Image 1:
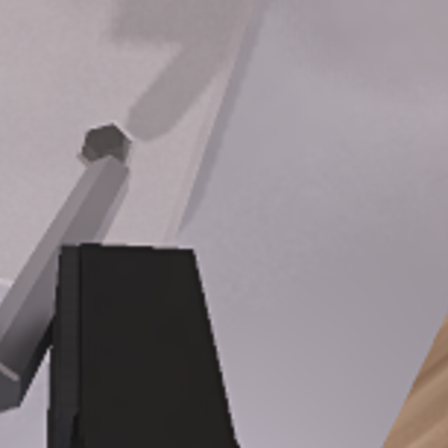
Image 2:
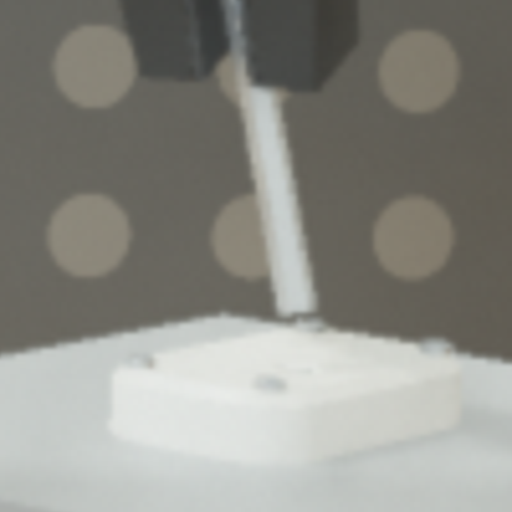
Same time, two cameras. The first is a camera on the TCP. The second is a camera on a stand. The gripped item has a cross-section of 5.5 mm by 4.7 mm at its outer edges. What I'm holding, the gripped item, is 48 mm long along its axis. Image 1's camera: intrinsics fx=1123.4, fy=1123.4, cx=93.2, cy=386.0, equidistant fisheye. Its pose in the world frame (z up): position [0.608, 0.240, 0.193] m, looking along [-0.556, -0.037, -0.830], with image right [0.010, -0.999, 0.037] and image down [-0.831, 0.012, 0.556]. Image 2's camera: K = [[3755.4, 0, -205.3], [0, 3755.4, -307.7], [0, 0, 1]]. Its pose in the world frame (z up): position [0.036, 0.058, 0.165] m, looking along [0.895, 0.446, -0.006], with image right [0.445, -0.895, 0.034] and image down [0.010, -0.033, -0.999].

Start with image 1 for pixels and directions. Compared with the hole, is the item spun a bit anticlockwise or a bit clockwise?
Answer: anticlockwise
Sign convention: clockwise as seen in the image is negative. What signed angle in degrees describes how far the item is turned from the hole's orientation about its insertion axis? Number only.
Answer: 11
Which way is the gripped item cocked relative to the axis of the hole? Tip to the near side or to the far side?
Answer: Far side
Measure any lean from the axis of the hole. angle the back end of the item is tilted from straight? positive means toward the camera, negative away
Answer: +5°
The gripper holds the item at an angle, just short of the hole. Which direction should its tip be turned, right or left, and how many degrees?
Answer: Left, 13 degrees
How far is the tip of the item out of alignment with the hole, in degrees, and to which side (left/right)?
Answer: 13 degrees, right
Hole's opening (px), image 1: [106, 149]
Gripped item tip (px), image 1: [109, 176]
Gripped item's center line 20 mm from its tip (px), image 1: [70, 244]
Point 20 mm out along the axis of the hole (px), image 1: [115, 219]
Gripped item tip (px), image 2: [297, 311]
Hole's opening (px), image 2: [296, 368]
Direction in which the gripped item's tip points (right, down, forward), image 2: [0.16, 0.98, -0.15]
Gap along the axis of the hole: 8.2 mm
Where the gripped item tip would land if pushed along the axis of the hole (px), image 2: [295, 368]
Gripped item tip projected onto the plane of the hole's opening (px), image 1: [106, 149]
